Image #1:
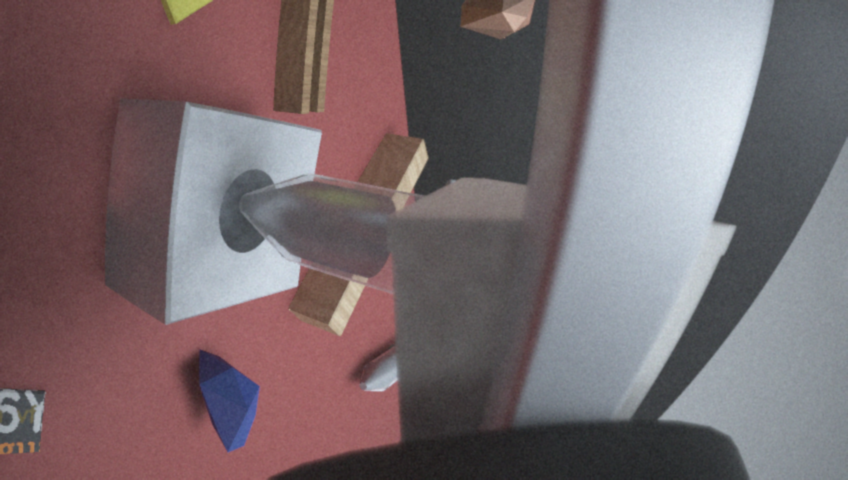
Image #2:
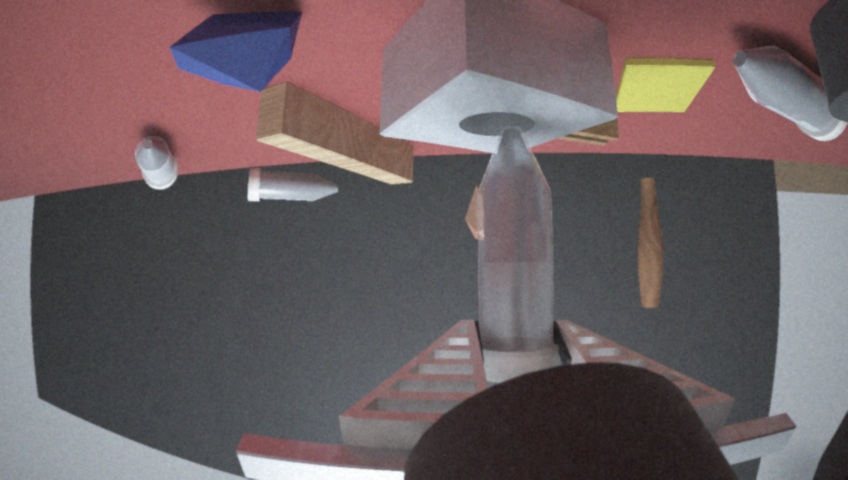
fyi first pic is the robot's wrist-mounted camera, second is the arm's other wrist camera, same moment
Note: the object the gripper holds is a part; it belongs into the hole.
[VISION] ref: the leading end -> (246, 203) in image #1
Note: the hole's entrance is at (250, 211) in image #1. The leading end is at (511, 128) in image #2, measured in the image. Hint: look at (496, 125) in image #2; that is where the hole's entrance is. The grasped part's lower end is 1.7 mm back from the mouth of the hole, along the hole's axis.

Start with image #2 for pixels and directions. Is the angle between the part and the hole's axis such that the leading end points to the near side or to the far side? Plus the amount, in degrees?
0.3 degrees to the near side

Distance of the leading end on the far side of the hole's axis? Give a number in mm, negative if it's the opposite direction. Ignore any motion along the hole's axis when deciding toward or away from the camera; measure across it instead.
-2

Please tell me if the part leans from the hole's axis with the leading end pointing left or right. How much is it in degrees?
0.9 degrees left
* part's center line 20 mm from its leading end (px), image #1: (304, 218)
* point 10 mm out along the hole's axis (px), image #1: (277, 219)
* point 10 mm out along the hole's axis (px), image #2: (497, 156)
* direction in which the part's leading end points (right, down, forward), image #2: [-0.01, -1.00, 0.06]
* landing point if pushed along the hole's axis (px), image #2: (511, 123)
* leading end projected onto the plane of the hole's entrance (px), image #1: (241, 202)
